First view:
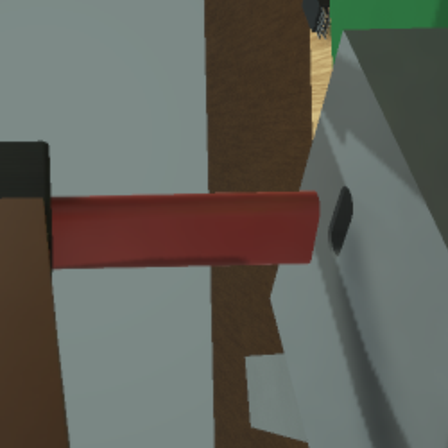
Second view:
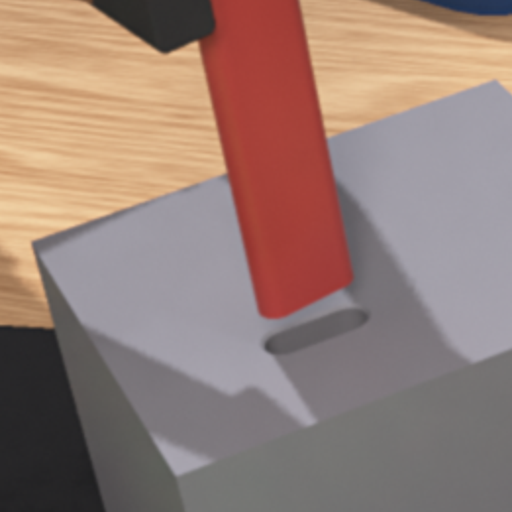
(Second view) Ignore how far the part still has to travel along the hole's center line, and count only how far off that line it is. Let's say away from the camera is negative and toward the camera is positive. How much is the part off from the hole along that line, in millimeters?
-1 mm
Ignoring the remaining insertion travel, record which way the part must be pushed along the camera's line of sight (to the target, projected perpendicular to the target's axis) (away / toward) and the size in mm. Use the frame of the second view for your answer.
Toward, 1 mm
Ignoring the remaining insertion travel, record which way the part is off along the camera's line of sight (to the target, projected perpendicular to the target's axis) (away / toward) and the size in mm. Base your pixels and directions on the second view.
Away, 1 mm
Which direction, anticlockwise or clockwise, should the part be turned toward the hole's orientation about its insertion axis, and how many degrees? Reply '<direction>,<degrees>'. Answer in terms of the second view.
clockwise,11
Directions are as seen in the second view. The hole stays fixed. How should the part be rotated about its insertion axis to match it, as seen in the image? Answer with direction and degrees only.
clockwise 11 degrees
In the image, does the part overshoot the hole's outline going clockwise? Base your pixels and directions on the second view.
No.
